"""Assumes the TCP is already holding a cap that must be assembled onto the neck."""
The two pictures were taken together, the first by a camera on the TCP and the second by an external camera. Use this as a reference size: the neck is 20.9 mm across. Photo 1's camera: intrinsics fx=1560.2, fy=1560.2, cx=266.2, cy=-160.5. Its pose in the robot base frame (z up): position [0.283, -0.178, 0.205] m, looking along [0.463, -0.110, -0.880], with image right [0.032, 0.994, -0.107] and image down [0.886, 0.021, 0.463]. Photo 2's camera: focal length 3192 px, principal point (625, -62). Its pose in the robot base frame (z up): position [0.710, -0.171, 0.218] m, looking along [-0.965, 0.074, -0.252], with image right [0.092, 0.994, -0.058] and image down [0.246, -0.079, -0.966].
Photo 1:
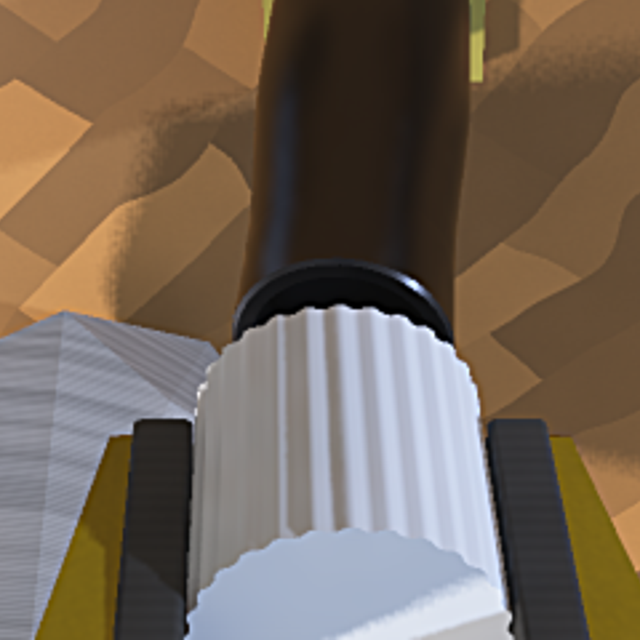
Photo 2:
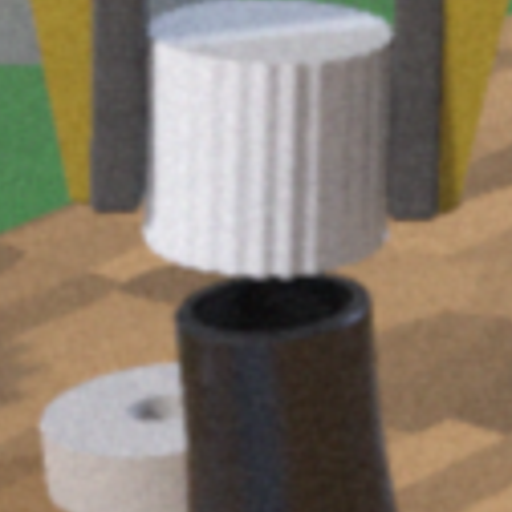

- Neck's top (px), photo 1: (342, 346)
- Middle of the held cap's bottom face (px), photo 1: (336, 411)
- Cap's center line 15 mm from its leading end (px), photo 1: (344, 557)
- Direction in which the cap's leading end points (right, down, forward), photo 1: [0.00, -0.46, 0.89]
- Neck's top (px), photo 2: (272, 303)
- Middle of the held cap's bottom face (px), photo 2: (266, 235)
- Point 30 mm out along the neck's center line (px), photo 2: (247, 31)
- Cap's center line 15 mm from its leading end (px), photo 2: (269, 98)
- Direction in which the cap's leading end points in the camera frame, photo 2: [-0.05, 0.97, 0.24]
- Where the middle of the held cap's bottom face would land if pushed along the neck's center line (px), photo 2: (272, 303)
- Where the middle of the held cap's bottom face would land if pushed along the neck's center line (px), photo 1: (342, 347)

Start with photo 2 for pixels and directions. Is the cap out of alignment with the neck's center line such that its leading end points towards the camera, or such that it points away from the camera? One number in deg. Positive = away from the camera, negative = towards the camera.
0
